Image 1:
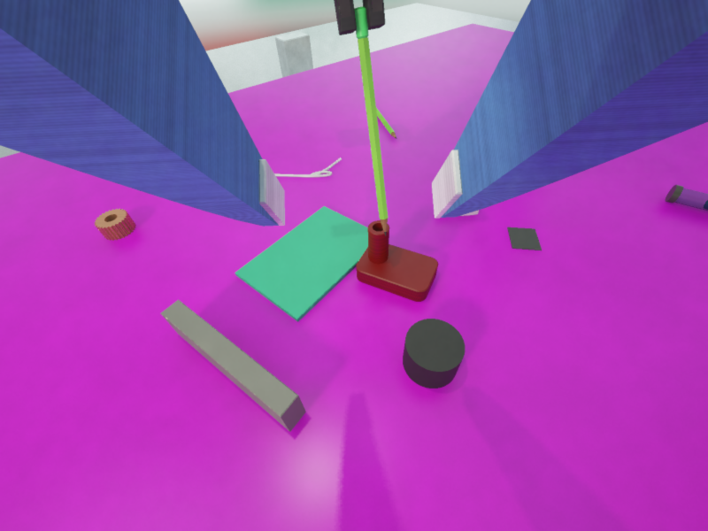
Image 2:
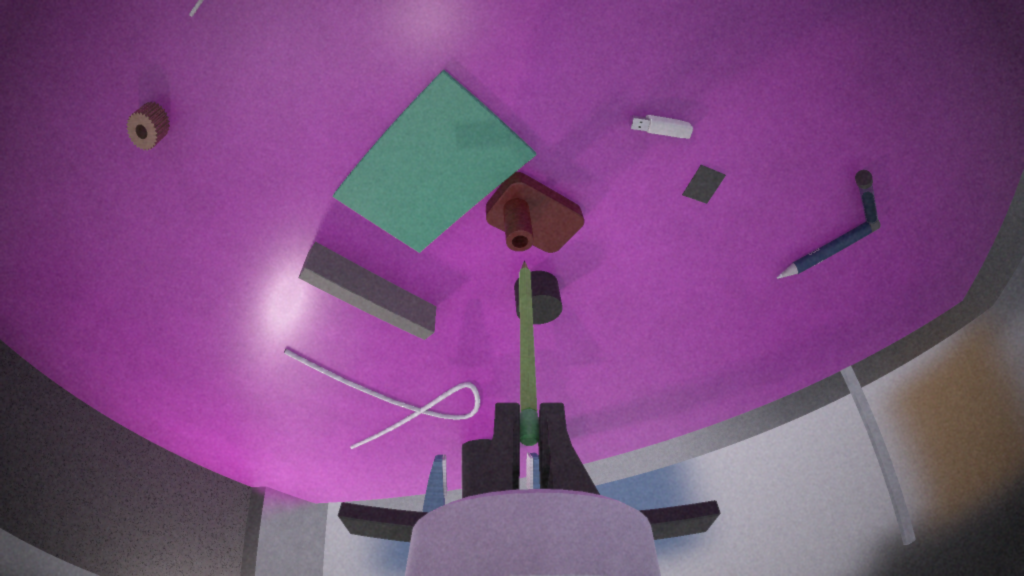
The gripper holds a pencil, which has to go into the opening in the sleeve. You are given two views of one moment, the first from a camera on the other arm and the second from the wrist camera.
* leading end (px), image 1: [385, 235]
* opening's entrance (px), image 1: [378, 227]
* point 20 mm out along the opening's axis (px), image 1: [379, 207]
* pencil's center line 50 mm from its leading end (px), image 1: [378, 172]
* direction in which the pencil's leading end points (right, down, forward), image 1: [0.15, 0.84, 0.52]
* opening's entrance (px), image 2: [520, 241]
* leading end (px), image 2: [524, 261]
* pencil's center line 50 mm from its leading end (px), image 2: [525, 303]
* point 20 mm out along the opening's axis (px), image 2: [522, 263]
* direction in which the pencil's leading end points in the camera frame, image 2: [0.01, -0.52, 0.86]
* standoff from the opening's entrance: 3.0 mm
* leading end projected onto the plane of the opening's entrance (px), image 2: [524, 257]
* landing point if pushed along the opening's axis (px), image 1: [385, 238]
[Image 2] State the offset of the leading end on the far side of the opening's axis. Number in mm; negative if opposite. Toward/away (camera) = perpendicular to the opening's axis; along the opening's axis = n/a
14.4
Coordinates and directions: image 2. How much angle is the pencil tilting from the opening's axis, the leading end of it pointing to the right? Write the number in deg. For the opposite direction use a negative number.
2
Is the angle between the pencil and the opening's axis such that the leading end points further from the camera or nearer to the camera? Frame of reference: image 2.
further
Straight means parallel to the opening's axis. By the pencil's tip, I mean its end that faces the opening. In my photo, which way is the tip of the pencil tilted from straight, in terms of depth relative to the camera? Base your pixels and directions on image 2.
Away from the camera
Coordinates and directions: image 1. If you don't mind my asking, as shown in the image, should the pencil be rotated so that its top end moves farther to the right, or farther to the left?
Its top end should move 8° farther to the right.
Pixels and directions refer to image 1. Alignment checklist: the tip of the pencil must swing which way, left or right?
left
